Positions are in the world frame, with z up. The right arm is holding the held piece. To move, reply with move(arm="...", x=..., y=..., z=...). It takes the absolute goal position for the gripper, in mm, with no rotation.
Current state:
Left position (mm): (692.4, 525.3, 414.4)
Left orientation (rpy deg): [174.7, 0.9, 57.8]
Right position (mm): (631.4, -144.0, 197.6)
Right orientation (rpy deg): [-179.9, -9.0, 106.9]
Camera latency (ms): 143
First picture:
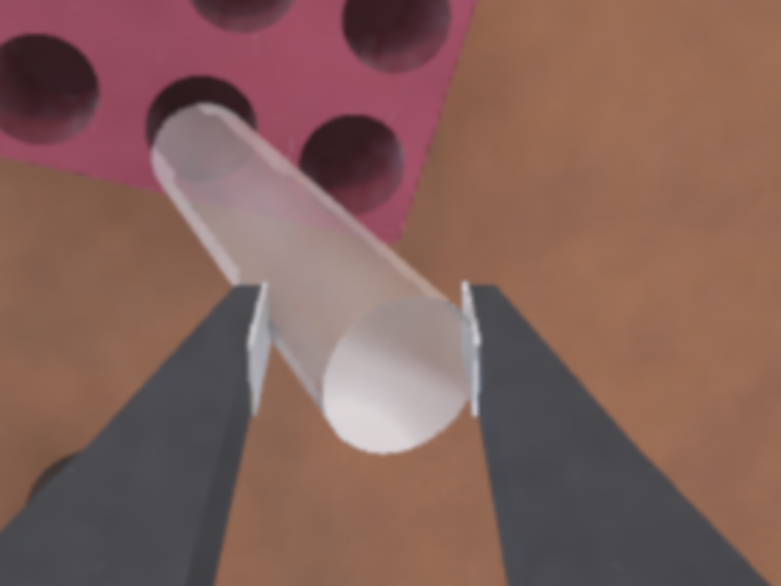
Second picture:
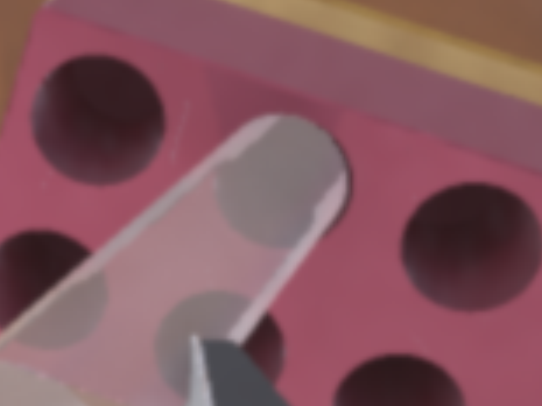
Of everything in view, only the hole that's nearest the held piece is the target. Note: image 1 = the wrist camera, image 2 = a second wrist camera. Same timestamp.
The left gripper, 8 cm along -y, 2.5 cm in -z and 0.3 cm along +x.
move(arm="left", x=695.4, y=445.3, z=389.4)
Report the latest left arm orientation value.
[174.7, 0.9, 57.8]
